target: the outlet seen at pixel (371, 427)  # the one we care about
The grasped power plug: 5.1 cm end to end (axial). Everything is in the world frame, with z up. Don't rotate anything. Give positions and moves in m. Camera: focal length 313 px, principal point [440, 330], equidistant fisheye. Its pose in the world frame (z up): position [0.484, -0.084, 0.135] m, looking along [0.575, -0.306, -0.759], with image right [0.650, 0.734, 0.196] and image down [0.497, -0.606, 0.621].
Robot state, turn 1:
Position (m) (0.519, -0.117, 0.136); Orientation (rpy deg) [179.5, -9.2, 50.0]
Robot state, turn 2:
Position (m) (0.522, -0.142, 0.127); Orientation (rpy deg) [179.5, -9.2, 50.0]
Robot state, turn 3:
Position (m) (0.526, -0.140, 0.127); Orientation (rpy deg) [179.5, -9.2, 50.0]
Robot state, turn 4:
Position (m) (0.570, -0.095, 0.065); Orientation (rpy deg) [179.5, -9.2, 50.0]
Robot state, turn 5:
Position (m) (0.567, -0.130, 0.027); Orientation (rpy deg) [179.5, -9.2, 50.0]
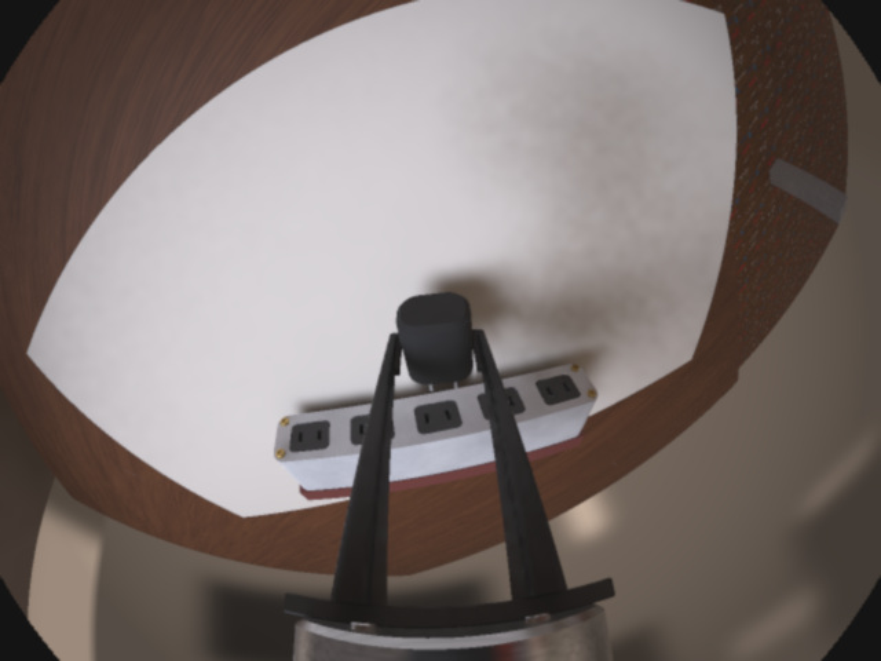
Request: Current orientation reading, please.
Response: [179.5, -9.2, 50.0]
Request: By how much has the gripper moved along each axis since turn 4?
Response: (-0.003, -0.035, -0.038)
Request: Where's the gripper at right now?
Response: (0.567, -0.130, 0.027)
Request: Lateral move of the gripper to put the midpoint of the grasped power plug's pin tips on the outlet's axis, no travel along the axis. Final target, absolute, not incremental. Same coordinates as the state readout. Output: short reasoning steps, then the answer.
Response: Now at (0.567, -0.130, 0.027)
Move by (-0.028, -0.035, -0.002)
x: 0.567 - 0.028 = 0.539
y: -0.130 - 0.035 = -0.165
z: 0.027 - 0.002 = 0.025
=> (0.539, -0.165, 0.025)
